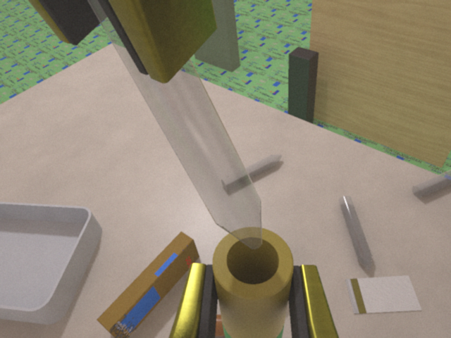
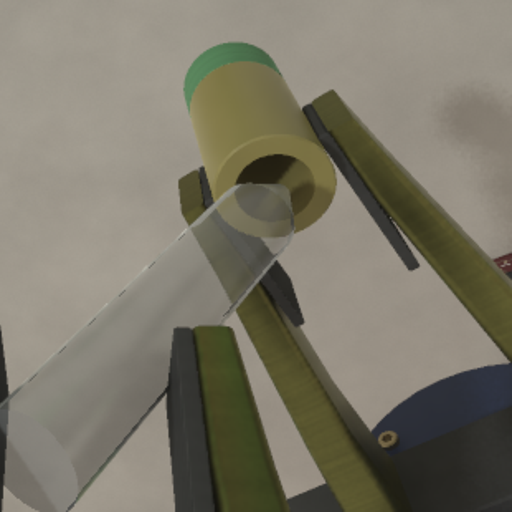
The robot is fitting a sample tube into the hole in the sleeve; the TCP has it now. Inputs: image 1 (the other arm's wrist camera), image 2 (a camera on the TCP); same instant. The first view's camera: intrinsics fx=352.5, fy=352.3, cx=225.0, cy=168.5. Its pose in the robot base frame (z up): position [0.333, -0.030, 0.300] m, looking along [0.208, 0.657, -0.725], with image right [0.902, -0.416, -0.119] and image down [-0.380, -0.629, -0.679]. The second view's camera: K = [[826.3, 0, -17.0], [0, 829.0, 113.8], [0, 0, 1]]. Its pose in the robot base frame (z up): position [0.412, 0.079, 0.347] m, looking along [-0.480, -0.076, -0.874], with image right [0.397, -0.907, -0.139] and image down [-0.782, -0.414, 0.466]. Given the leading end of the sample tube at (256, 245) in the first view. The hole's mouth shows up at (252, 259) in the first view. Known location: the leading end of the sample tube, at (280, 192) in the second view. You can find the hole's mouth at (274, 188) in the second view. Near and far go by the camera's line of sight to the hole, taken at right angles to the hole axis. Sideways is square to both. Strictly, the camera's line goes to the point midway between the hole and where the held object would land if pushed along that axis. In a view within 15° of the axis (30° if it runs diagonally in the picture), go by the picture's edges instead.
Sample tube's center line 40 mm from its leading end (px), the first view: (183, 109)
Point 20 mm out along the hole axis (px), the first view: (252, 215)
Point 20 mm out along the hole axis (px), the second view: (300, 251)
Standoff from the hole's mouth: 4.7 mm
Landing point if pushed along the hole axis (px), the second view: (274, 179)
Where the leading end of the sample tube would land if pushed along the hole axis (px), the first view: (256, 254)
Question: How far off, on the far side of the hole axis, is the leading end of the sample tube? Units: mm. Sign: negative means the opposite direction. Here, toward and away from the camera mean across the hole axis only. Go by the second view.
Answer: -1.8
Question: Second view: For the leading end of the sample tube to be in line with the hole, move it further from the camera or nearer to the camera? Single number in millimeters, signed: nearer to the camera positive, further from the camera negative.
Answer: -1.8
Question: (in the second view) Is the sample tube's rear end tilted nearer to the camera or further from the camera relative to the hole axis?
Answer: Nearer
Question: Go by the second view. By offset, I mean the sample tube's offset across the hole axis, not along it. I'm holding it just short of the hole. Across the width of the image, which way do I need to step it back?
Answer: To the left.
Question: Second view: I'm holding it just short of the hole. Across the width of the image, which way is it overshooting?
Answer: To the right.
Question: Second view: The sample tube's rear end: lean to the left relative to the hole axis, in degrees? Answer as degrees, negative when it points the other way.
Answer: 28
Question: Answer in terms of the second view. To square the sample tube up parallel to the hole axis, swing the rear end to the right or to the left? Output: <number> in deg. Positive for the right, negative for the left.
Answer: 28
